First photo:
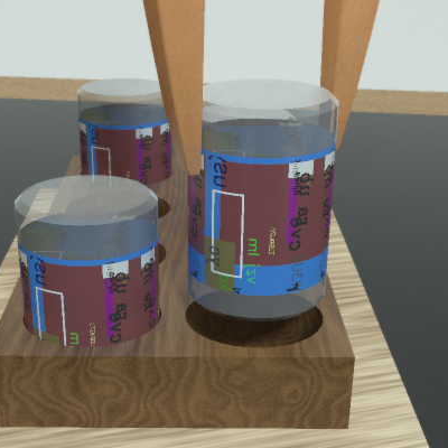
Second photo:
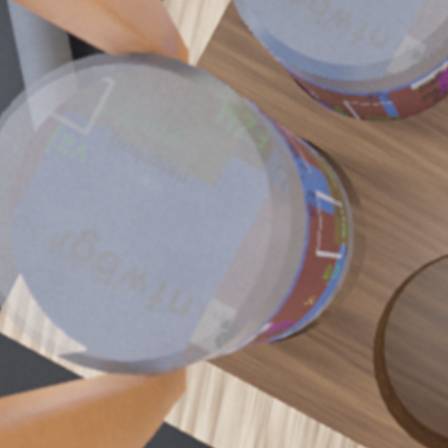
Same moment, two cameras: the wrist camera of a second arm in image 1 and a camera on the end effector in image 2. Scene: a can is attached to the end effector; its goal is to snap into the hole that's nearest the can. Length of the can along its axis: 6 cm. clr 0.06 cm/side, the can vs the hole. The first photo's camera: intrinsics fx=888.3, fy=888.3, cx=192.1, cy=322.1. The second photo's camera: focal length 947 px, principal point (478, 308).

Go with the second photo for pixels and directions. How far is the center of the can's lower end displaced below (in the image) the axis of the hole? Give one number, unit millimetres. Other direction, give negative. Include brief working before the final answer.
Leading end at (246, 234), hole at (258, 235)
Gap along the axis ≈ 7.5 mm
Pushed straight in, it lands at (256, 236)
Its miss has a component of 0.4 px down in the image
Scale that way ≈ 5.08 px/mm
Offset = 0.4 / 5.08 = 0.1 mm
=> 0.1

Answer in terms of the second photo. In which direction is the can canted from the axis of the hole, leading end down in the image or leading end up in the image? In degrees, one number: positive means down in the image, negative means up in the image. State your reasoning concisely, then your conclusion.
Leading end at (246, 234)
50 mm back along its center line: (153, 218)
If it were straight, that would be at (155, 220)
The difference has a component of 1.7 px up in the image
At about 7.34 px/mm, that's 1.7 / 7.34 = 0.2 mm
Its rear end leans asin(0.2 / 50) = 0° that way
=> 0
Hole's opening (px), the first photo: (253, 315)
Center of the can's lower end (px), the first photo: (255, 293)
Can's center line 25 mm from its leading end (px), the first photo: (258, 215)
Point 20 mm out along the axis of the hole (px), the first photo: (256, 255)
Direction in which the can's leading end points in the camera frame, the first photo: [0.00, 0.89, 0.45]
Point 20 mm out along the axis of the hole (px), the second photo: (232, 231)
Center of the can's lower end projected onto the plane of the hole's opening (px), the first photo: (254, 316)

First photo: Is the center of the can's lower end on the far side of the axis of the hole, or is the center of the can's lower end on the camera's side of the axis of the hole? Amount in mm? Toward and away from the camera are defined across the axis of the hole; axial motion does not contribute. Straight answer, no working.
0.4 mm to the camera's side
